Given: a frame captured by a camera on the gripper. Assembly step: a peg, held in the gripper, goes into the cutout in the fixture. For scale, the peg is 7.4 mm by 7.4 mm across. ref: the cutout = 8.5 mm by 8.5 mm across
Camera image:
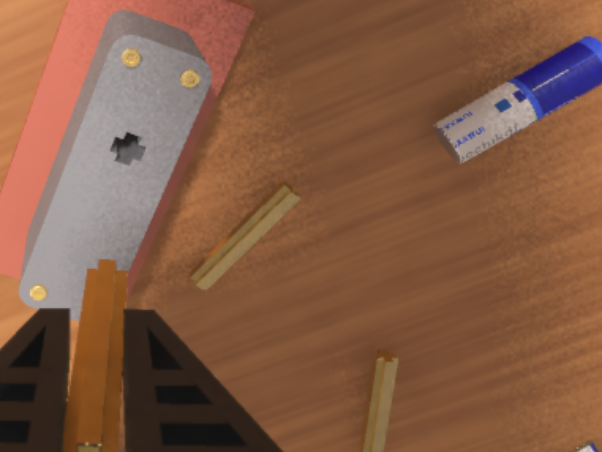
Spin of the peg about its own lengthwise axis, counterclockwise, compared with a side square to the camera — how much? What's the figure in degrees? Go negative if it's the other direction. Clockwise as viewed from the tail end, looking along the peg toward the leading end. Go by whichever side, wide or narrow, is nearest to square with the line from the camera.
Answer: 4

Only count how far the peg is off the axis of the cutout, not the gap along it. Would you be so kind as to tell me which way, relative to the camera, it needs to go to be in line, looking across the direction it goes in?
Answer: Toward the camera

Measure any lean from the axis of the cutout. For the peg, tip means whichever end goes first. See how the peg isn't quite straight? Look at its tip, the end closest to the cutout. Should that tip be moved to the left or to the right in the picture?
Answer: Left

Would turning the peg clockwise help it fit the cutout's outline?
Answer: Yes.

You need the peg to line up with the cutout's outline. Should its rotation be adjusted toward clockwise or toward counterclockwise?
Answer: It should be adjusted toward clockwise.

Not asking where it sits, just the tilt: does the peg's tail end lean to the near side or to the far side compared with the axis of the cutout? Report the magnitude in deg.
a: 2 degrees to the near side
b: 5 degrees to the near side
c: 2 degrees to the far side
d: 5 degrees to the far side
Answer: c

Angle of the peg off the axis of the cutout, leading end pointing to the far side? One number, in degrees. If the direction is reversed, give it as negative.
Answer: -2
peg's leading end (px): [107, 276]
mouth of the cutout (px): [128, 149]
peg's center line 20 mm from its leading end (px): [100, 345]
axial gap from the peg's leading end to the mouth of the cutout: 56.6 mm
